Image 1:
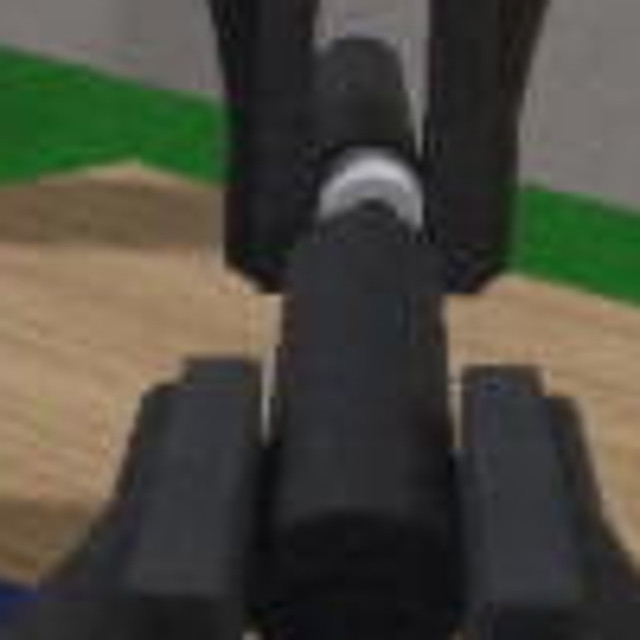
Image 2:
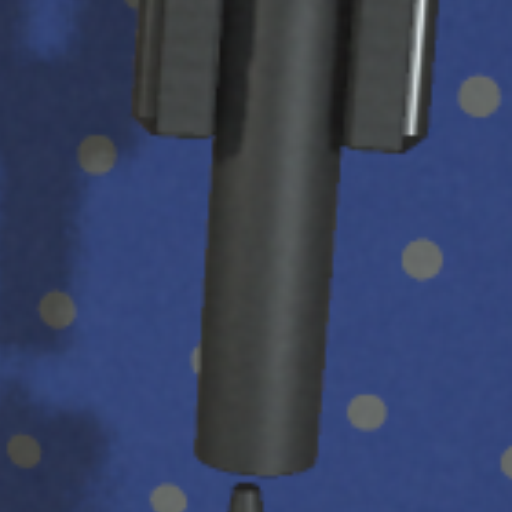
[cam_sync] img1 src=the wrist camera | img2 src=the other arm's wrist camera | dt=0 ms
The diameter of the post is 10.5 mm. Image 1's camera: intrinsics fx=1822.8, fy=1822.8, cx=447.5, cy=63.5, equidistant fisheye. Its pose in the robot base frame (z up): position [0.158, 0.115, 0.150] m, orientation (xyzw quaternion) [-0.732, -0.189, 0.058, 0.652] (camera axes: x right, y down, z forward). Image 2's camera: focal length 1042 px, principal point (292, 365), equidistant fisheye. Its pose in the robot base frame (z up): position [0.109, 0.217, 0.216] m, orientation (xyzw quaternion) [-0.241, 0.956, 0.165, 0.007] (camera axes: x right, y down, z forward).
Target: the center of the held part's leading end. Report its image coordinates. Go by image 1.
(364, 279)

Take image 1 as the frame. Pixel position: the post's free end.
(374, 242)

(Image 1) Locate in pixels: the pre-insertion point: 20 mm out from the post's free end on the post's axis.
(383, 320)

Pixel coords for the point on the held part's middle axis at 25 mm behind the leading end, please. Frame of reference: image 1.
(360, 400)

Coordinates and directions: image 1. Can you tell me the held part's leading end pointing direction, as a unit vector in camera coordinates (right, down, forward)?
[-0.03, -0.27, 0.96]

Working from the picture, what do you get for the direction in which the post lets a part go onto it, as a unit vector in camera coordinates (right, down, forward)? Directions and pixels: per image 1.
[-0.07, -0.23, 0.97]

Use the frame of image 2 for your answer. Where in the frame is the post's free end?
(246, 487)

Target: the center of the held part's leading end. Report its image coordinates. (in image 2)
(255, 458)

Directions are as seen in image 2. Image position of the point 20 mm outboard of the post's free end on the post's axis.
(250, 316)

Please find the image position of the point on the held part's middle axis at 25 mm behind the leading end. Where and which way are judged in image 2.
(270, 244)

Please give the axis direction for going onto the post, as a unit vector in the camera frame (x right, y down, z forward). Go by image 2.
[-0.03, 0.97, 0.24]

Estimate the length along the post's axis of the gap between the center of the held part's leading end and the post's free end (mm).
2.7

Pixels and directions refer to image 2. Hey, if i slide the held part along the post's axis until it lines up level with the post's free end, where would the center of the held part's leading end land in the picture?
(254, 479)

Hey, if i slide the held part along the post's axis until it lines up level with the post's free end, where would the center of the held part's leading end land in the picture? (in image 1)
(363, 269)

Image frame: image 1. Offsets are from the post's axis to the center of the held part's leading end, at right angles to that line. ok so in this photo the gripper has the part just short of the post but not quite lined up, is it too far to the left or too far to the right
too far to the left

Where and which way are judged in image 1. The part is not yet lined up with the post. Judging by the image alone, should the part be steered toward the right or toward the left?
Toward the right

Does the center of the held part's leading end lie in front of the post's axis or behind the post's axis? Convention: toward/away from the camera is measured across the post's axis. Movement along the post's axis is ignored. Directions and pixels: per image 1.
behind

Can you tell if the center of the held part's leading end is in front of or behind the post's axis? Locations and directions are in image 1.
behind

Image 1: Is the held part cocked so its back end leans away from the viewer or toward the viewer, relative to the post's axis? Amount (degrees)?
2° away

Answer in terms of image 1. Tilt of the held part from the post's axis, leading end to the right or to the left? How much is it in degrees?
3° right

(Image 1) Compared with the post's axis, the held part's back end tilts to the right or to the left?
left

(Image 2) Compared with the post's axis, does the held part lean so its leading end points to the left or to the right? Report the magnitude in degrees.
2° left
